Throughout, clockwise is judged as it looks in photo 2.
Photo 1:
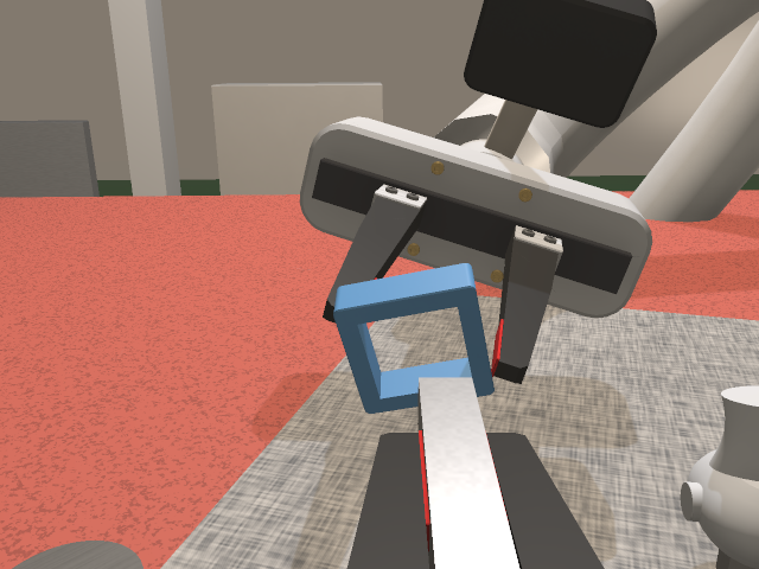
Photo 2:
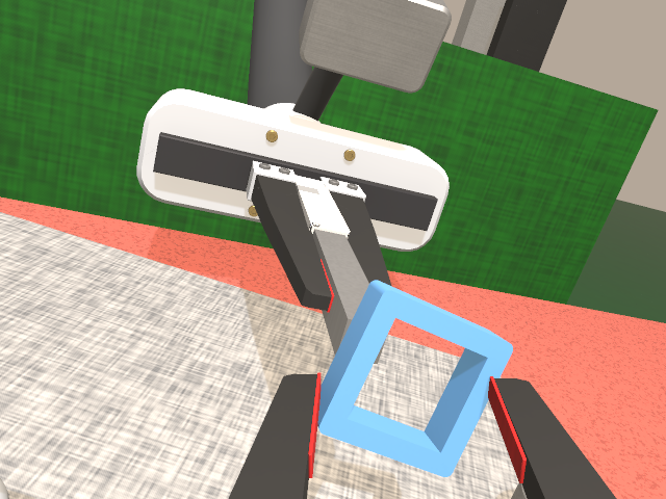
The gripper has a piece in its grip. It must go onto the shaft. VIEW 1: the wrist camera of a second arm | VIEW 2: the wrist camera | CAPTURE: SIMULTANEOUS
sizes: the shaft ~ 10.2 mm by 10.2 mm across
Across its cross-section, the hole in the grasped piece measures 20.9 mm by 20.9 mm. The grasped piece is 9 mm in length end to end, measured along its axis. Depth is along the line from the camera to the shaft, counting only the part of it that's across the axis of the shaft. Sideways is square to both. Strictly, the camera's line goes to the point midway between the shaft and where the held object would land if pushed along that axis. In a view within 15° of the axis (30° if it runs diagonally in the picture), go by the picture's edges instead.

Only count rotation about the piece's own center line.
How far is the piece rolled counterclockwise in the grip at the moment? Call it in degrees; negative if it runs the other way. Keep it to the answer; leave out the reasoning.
-25

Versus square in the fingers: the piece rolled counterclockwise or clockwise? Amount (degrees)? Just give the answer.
25 degrees clockwise

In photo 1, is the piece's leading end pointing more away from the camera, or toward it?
Toward

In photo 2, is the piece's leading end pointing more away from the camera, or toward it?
Away
